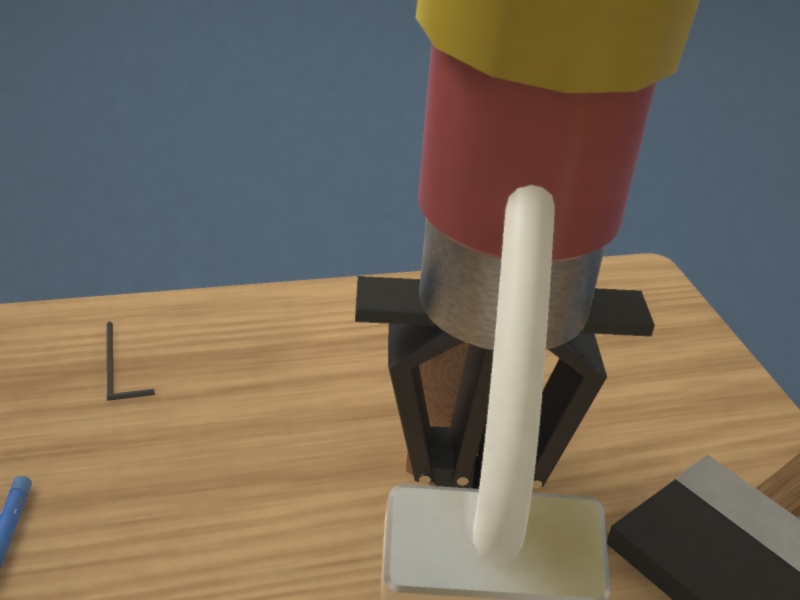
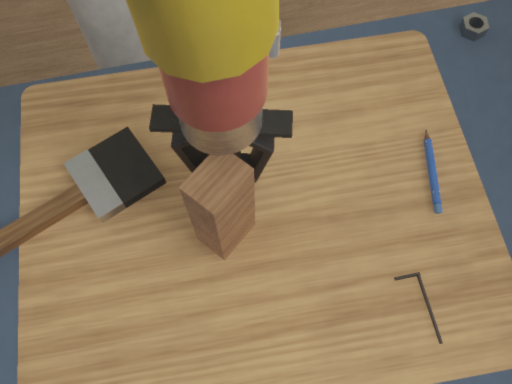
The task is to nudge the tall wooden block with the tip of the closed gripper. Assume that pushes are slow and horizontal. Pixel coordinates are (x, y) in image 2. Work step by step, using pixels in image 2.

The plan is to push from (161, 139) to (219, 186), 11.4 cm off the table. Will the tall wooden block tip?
Center of mass: (222, 208)
The push is 11.4 cm up, and the edge of the base is 1.6 cm past the center of mass.
Tipping takes table friction over about 0.1, and most tables have more.
Answer: Yes.
